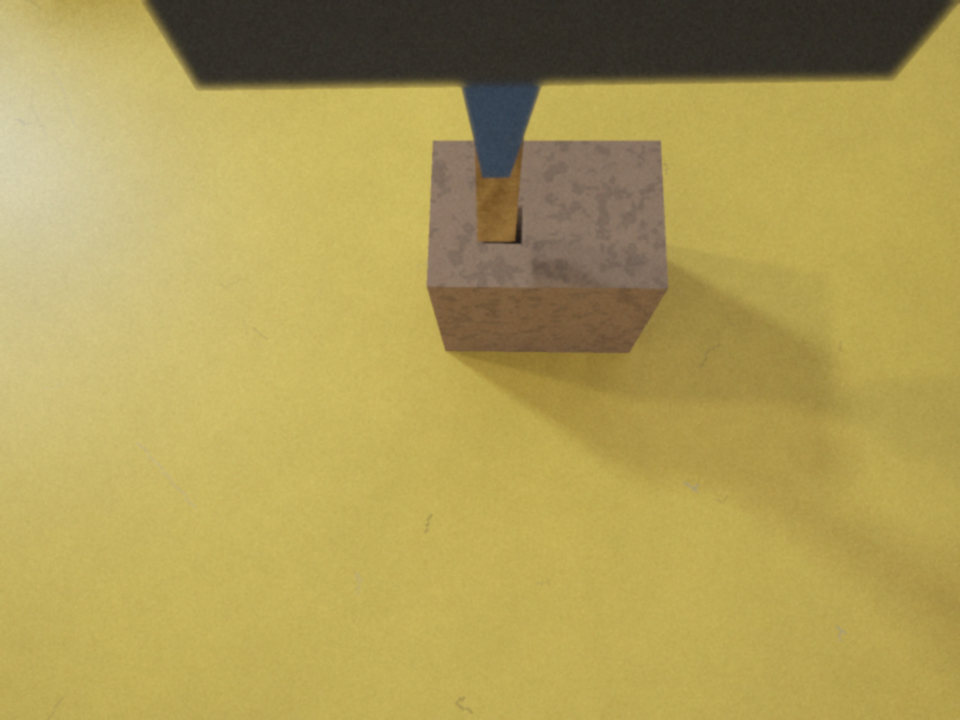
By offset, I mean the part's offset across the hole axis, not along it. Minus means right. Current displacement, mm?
1.4 mm

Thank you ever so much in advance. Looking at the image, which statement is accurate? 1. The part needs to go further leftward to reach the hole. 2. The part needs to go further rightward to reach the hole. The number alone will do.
2

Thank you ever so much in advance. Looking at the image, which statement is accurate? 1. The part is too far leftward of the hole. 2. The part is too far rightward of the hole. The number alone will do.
1

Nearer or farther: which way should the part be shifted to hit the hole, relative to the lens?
Farther

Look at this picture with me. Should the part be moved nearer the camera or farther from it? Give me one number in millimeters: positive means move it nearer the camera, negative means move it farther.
-4.5 mm
